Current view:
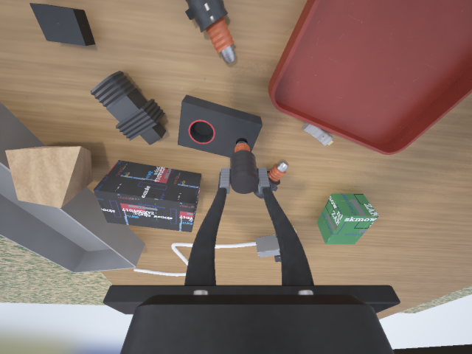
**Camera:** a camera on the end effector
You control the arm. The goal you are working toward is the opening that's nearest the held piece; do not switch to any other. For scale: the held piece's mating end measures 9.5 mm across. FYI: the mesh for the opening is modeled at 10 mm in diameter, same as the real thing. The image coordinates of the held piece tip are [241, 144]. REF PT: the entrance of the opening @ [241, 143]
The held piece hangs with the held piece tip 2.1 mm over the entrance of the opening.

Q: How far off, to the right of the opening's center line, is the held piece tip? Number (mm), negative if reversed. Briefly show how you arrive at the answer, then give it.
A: Leading end at [241, 144], opening at [241, 143]
Gap along the axis ≈ 2.1 mm
Pushed straight in, it lands at [241, 143]
Its miss has a component of 0.3 px to the left
Scale that way ≈ 1.16 px/mm
Offset = 0.3 / 1.16 = 0.3 mm
Answer: -0.3
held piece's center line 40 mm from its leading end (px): [244, 176]
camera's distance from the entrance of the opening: 15.7 cm
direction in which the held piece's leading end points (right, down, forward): [-0.02, -0.69, 0.72]
